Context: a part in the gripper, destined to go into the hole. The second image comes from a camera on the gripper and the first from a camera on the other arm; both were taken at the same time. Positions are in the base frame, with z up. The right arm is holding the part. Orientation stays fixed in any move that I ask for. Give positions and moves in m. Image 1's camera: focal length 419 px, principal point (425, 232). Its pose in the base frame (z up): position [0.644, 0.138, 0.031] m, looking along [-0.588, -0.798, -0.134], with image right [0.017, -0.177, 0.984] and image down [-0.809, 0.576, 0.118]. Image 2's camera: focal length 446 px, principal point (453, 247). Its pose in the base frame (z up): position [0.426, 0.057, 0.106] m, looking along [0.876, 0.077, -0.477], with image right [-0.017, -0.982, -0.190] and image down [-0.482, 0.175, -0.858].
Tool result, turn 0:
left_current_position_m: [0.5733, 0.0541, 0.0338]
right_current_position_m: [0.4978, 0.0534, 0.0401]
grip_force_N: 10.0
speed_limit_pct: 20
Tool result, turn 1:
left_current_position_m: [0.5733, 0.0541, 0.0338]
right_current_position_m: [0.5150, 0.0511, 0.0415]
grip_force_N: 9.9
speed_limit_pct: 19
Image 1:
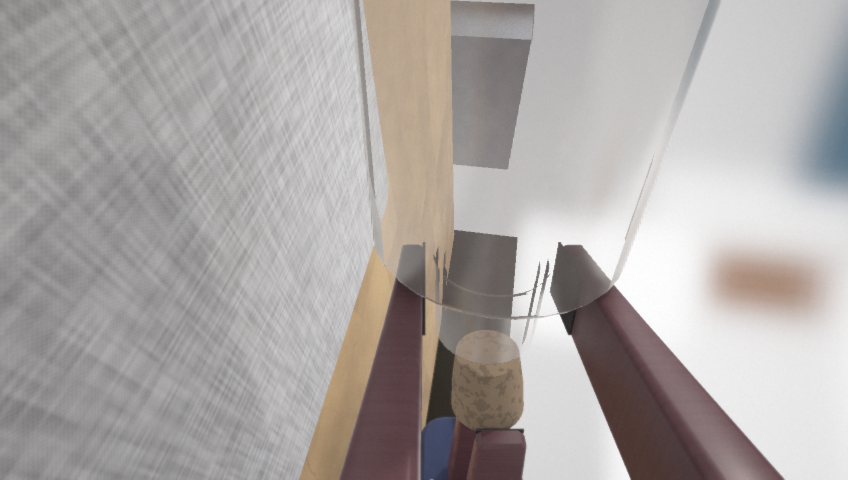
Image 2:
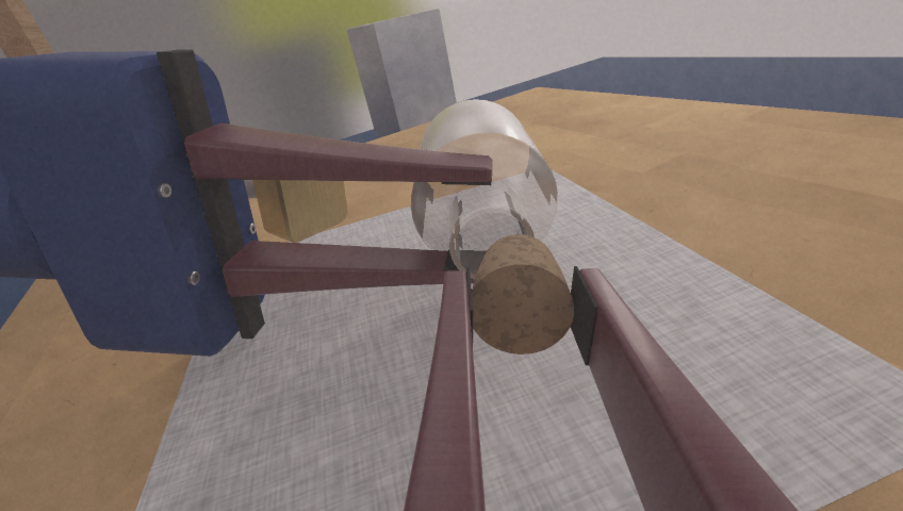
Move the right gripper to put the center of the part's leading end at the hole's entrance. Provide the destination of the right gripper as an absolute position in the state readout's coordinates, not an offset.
[0.5343, 0.0571, 0.0389]

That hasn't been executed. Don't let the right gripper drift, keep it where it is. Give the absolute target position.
[0.5150, 0.0511, 0.0415]
